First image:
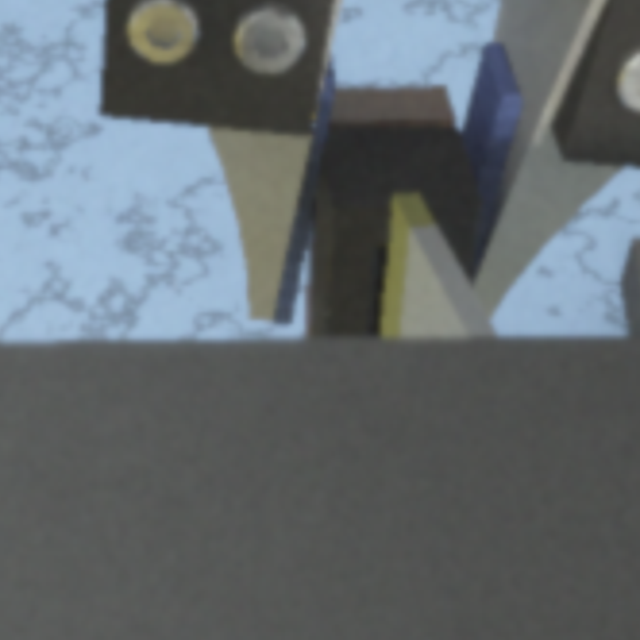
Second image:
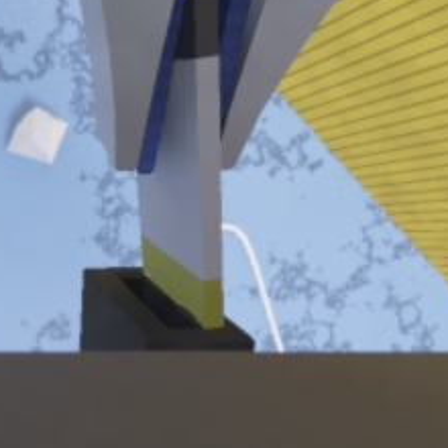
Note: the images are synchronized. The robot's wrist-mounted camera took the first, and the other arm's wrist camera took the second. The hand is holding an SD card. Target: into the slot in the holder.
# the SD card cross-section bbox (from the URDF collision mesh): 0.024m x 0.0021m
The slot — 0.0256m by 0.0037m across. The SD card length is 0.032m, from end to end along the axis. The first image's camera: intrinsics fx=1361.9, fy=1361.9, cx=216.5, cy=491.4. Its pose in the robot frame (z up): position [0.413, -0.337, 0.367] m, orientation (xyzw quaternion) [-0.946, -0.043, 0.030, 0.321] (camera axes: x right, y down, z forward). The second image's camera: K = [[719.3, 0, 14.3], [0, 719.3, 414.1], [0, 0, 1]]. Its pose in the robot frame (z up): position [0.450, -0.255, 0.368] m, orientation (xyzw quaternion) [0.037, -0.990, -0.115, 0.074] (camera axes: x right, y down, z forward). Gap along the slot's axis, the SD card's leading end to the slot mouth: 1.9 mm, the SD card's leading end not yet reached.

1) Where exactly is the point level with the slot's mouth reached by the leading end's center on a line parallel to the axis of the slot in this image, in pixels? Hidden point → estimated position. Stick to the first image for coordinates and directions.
(391, 305)

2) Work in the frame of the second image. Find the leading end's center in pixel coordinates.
(178, 297)

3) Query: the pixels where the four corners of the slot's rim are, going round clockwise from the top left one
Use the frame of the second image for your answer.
(118, 273), (143, 273), (203, 326), (172, 327)

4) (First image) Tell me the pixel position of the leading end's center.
(393, 317)

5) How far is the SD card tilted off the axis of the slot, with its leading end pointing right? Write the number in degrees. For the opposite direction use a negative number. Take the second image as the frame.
8

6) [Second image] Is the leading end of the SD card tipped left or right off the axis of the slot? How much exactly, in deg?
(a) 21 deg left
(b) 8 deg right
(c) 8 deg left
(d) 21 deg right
b

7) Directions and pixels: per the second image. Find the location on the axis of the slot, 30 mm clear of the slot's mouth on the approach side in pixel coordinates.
(179, 41)

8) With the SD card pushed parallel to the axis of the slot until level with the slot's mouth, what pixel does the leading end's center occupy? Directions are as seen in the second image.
(177, 312)

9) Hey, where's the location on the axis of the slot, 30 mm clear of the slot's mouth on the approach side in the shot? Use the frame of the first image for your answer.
(431, 609)

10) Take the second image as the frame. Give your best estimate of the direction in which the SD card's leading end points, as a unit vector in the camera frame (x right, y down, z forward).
[0.15, 0.89, 0.44]

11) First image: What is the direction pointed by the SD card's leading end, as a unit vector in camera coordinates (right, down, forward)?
[-0.16, -0.64, 0.75]

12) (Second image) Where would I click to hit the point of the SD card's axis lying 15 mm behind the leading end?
(172, 170)

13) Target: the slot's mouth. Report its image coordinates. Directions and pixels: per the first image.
(390, 372)

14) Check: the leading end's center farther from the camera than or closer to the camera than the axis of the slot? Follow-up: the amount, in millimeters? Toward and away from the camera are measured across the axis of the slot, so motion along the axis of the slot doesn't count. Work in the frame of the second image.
6.7 mm closer

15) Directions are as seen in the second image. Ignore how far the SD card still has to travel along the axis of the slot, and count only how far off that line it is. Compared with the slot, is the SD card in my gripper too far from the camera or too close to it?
It's too close to the camera.

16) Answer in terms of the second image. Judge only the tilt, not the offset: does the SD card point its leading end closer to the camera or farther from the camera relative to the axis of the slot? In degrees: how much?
3 deg farther

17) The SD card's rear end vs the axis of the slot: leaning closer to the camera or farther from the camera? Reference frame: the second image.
Closer

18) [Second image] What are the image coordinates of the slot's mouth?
(156, 296)

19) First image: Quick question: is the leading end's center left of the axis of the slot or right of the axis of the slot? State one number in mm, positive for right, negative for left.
1.1

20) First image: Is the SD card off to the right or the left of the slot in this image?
The right
